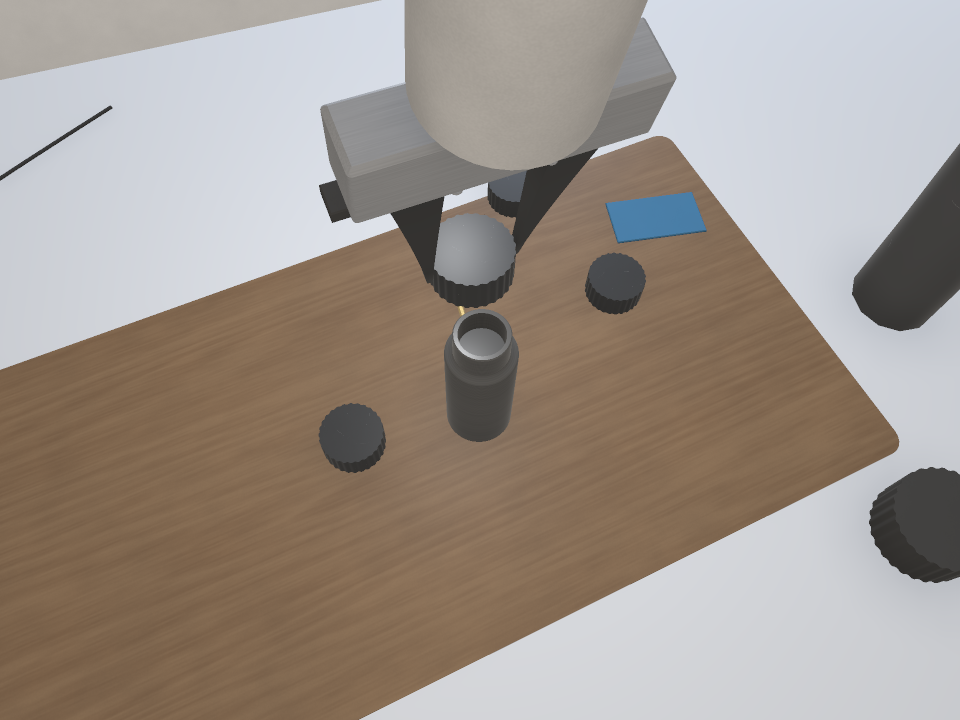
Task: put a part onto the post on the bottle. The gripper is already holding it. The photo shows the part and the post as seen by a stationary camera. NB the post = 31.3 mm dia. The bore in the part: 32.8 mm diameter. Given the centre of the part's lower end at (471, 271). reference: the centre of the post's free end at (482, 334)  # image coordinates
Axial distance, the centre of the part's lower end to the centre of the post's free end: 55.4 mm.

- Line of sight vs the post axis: 30°
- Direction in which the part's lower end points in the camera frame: [-0.01, 0.47, 0.88]
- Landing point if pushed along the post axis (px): (470, 333)
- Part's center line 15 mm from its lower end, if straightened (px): (471, 252)
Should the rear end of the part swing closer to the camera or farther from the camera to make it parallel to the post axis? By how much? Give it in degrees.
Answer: Closer, 1°
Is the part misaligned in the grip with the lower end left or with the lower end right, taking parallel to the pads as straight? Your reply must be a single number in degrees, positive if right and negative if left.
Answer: 0
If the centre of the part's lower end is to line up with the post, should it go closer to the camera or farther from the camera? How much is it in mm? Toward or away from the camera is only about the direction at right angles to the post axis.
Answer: Closer, 0.5 mm
